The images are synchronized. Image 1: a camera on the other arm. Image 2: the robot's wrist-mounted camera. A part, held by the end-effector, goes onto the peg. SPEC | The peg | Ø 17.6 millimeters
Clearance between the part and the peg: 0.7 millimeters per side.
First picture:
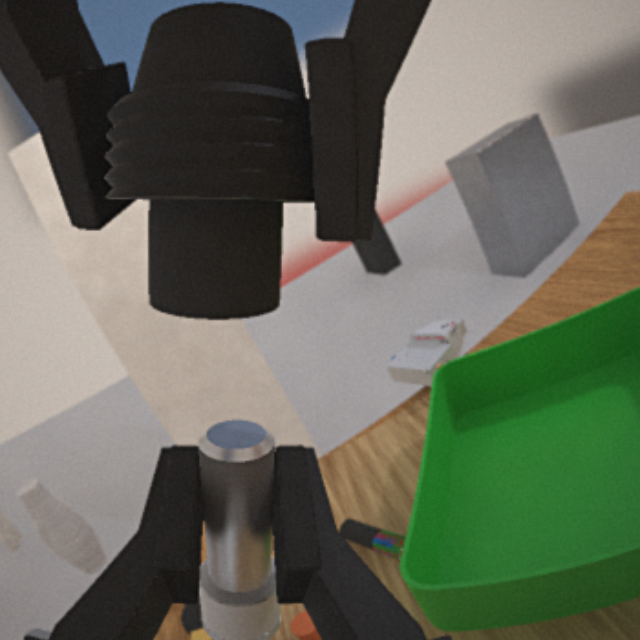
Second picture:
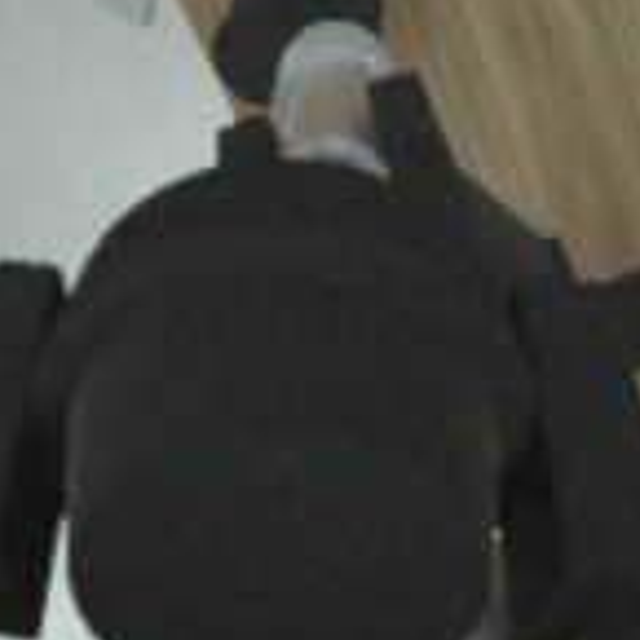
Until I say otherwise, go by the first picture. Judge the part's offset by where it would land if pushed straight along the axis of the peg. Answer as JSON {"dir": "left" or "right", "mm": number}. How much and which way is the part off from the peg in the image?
{"dir": "left", "mm": 3.9}
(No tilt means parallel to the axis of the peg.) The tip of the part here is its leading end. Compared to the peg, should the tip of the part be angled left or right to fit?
Right.
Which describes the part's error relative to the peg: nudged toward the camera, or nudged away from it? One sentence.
It's nudged away from the camera.
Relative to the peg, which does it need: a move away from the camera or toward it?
toward
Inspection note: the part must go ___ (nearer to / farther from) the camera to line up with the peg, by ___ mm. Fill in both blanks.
Nearer to, 2.3 mm
